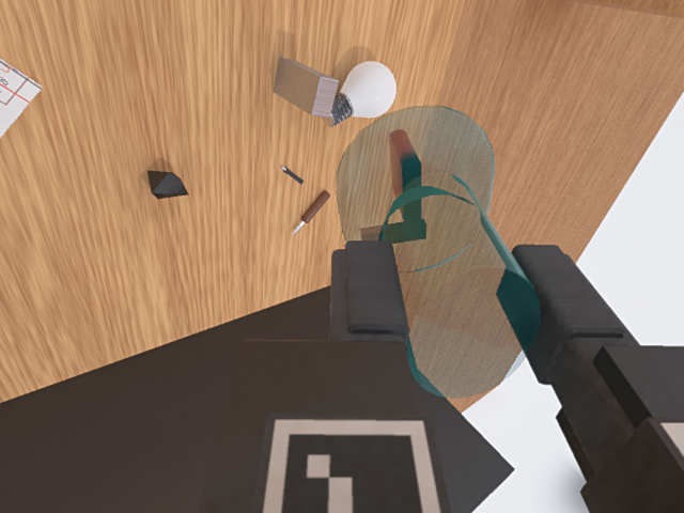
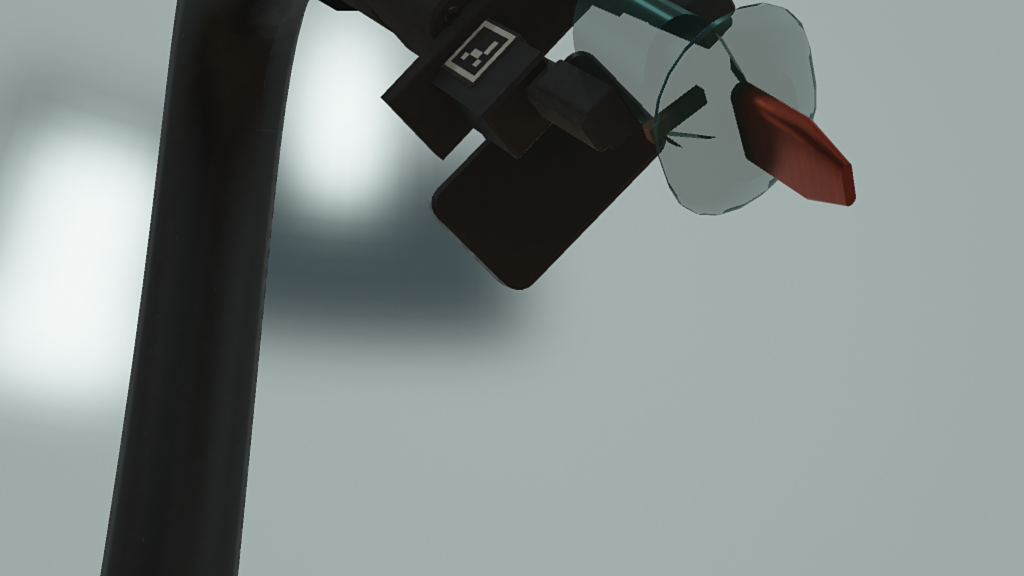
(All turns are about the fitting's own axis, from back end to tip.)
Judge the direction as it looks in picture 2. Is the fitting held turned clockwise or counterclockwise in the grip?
clockwise
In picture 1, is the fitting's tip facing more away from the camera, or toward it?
away
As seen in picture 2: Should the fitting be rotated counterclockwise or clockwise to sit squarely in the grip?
counterclockwise
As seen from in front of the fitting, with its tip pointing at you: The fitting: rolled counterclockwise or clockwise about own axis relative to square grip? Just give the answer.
clockwise
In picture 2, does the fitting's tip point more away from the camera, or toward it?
toward
